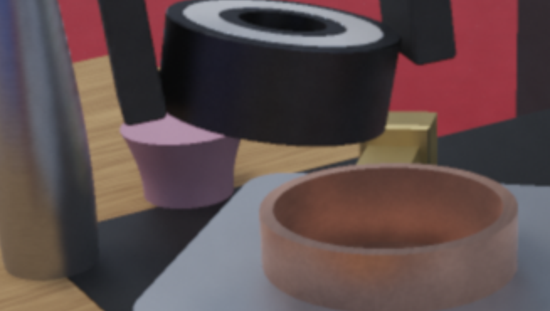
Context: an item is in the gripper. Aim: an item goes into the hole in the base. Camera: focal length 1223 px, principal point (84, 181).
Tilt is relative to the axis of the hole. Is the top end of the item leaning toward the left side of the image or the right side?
Right side
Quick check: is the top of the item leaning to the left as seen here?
No.
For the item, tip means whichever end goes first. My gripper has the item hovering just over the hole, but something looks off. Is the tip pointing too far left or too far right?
Too far left.
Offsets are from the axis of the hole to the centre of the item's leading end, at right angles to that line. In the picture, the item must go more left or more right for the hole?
More right
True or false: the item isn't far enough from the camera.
True
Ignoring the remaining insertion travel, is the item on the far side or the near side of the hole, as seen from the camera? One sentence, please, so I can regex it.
It is on the near side.
